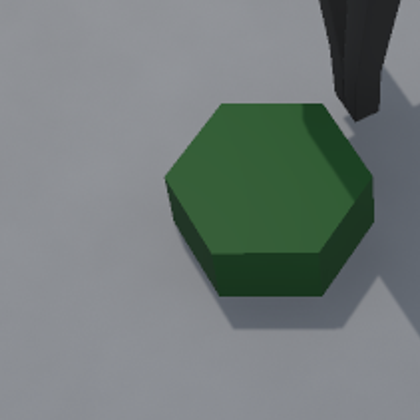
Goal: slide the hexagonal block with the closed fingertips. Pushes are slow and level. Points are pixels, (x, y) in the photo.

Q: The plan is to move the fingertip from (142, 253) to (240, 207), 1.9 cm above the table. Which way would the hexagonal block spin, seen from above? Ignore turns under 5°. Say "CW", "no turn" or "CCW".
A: no turn
